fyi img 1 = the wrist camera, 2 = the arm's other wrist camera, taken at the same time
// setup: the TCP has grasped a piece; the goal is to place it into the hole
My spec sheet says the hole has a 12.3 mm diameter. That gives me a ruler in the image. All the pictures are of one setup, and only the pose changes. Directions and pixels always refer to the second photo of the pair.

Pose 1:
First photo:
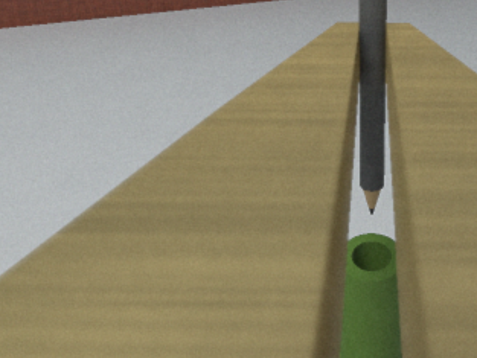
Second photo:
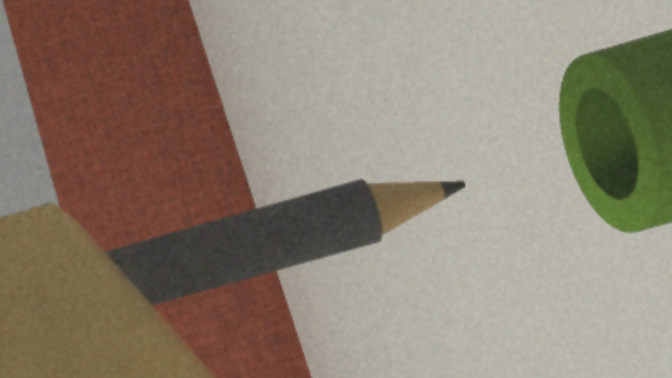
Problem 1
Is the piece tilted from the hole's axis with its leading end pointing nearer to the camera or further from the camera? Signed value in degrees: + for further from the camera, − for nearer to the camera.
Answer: 0
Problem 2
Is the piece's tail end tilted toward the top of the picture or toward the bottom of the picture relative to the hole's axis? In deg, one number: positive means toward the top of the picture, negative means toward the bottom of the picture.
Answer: 0
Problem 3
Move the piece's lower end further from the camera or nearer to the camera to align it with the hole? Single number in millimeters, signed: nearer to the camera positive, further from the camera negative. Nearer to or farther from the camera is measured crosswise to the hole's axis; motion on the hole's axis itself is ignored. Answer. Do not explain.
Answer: 0.0
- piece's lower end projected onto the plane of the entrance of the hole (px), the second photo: (605, 144)

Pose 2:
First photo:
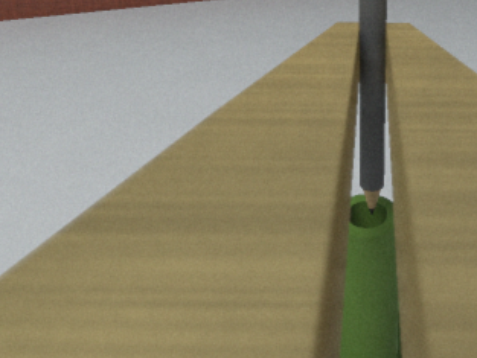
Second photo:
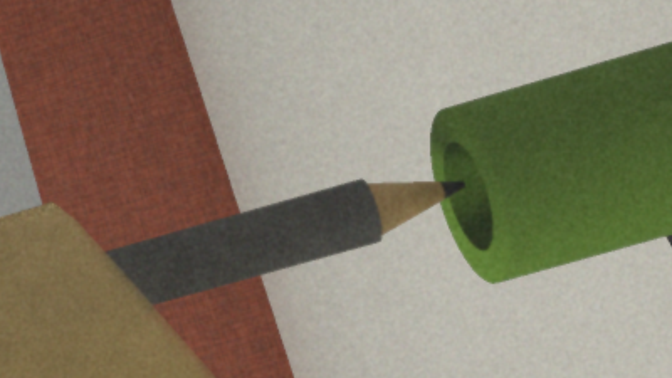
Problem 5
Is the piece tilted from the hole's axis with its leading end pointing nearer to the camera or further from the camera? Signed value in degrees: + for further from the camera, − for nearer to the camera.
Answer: 0
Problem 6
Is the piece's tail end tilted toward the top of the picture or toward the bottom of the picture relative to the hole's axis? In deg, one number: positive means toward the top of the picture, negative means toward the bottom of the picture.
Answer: 0
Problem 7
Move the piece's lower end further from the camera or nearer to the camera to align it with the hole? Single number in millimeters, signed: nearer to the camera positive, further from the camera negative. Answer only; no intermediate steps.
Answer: -0.6
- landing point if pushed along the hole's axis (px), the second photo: (465, 183)
